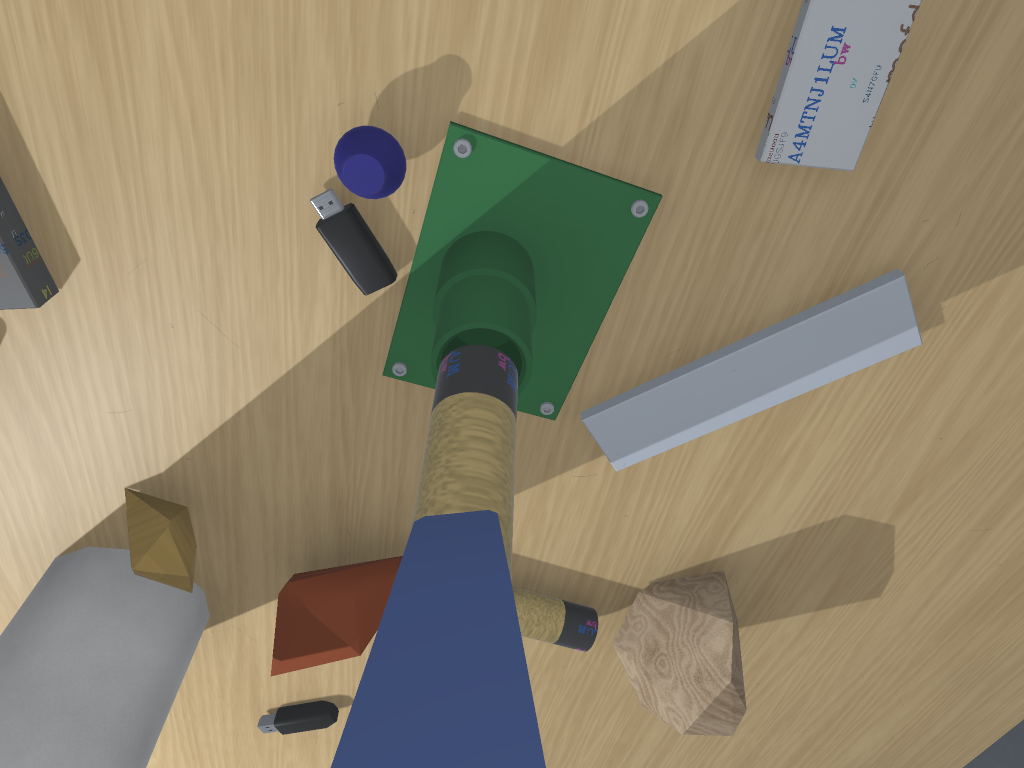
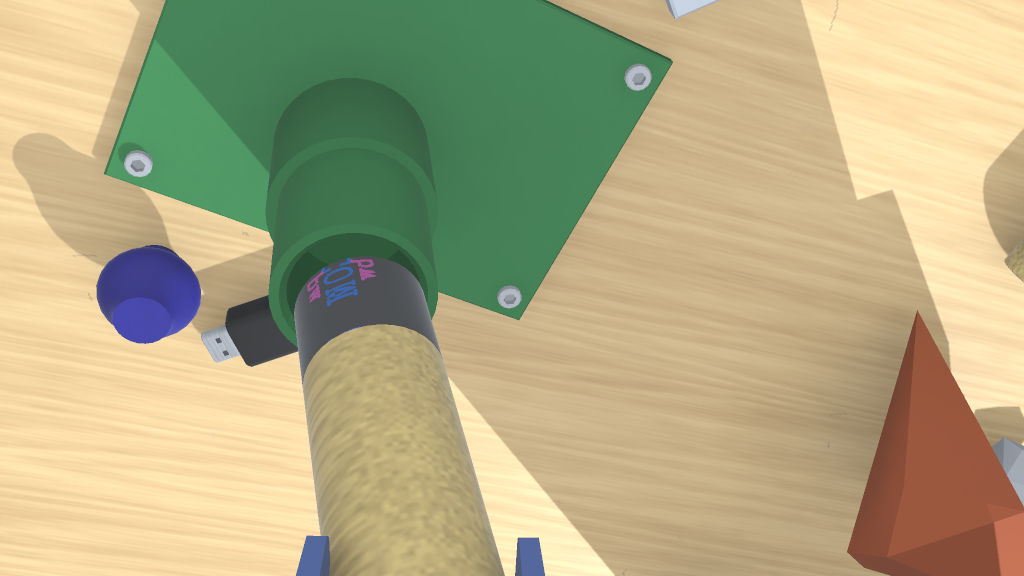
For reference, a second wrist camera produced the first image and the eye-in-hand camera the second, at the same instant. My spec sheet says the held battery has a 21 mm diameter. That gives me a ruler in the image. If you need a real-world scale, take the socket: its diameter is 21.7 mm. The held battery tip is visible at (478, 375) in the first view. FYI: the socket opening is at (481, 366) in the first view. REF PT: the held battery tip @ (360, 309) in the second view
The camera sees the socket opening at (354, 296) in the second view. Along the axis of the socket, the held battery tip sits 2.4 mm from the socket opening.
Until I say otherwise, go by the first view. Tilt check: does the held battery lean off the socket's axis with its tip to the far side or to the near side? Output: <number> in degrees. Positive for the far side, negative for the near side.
-6.3
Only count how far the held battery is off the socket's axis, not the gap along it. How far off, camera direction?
1 mm too far from the camera.
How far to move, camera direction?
1 mm toward the camera.
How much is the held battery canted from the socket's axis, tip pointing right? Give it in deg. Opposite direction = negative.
1.2
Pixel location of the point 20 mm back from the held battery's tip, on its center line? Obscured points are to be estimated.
(472, 429)
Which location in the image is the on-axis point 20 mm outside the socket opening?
(478, 413)
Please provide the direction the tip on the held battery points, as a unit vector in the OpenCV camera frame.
[0.02, -0.67, 0.74]
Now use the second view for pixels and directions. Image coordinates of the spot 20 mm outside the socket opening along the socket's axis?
(355, 371)
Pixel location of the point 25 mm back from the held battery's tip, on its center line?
(381, 412)
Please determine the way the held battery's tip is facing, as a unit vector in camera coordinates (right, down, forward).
[-0.23, -0.56, 0.79]
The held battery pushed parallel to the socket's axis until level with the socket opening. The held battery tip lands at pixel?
(360, 301)
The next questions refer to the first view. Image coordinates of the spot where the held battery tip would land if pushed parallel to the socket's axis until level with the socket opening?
(478, 369)
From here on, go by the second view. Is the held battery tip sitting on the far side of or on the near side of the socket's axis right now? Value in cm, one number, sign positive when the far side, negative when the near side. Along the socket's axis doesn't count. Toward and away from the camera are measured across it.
0.1
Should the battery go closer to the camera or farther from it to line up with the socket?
Closer
